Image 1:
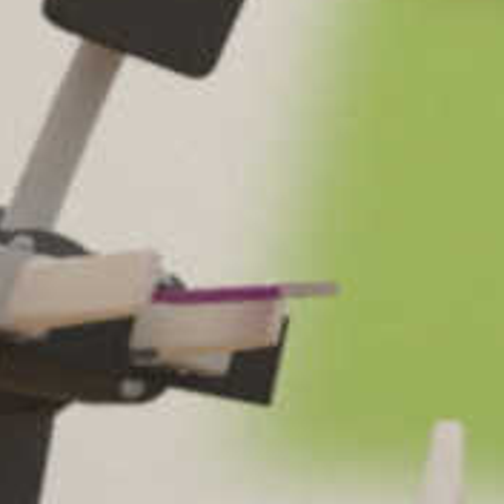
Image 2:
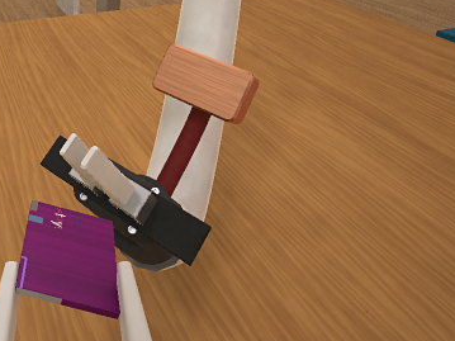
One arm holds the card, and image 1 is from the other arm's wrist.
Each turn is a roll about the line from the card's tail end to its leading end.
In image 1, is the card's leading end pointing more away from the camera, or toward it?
toward

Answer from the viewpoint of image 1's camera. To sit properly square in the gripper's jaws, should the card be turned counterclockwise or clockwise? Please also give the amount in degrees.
clockwise, 16°

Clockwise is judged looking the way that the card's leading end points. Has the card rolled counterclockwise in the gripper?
no
